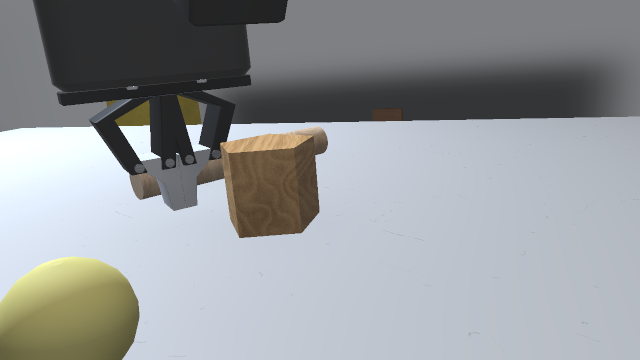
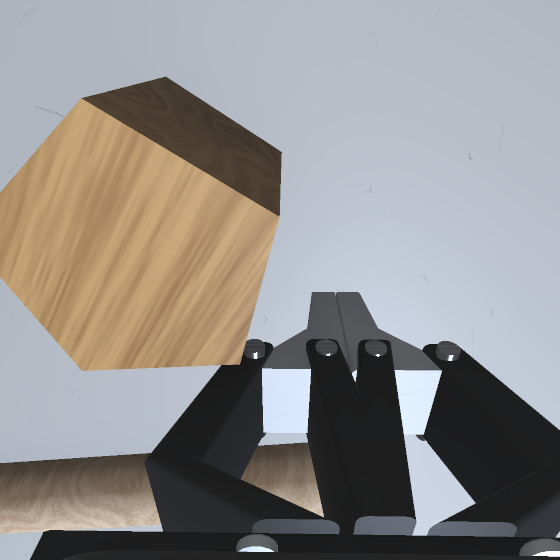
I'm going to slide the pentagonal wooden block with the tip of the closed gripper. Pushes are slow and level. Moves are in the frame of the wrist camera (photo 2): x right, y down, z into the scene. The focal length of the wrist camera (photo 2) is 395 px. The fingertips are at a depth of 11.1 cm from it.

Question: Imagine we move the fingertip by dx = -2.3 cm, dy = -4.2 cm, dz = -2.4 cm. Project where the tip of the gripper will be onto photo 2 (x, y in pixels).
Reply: [243, 144]

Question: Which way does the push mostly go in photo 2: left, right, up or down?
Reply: up

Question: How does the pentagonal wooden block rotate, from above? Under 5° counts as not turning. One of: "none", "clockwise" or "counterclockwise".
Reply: counterclockwise

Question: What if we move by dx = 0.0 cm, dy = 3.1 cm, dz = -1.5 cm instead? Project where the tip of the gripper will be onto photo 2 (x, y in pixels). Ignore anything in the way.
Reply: [341, 454]
